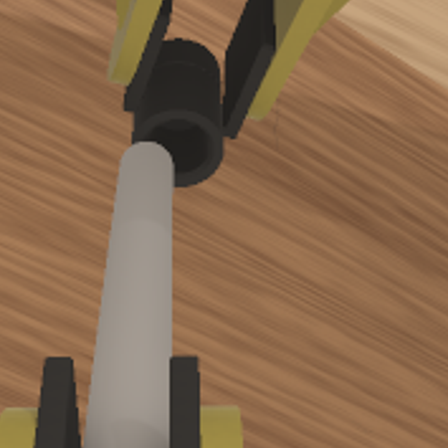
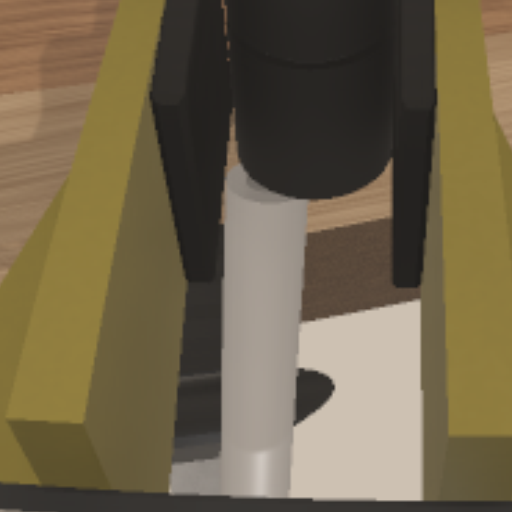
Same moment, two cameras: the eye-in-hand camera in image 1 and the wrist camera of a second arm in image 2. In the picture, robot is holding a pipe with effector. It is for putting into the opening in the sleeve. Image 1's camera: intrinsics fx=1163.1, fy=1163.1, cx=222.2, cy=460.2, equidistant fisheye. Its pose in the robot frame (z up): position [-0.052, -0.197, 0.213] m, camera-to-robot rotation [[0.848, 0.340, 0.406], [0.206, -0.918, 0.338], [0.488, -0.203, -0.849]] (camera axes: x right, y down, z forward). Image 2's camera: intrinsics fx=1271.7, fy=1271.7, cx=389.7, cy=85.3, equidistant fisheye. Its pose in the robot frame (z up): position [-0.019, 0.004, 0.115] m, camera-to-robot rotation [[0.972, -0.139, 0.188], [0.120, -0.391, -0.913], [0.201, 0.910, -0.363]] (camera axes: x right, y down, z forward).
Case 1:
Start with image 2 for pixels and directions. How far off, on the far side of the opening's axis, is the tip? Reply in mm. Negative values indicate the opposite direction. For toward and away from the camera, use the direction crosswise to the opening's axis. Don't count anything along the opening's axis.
1.1
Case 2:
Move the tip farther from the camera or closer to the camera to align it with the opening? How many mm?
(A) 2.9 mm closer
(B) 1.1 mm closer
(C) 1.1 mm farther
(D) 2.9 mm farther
B
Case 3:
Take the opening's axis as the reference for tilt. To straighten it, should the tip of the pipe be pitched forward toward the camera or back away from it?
The tip should be pitched forward toward the camera.
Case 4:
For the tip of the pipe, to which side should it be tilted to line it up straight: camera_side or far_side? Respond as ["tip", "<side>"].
["tip", "camera_side"]
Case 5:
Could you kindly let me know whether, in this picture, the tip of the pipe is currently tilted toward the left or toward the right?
The tip is tilted toward the right.
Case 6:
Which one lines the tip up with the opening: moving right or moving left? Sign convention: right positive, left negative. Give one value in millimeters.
4.4
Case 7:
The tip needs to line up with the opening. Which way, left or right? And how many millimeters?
4.4 mm right
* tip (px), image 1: (146, 166)
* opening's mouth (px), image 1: (177, 149)
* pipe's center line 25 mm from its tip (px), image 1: (141, 230)
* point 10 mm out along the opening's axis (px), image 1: (177, 187)
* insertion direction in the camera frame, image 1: [-0.03, -0.74, 0.67]
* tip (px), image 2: (267, 180)
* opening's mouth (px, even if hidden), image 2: (315, 143)
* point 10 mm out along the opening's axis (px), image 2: (317, 220)
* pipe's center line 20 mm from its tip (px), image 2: (260, 349)
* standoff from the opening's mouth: 5.6 mm
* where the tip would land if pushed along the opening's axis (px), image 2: (264, 136)
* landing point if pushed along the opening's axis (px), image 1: (147, 146)
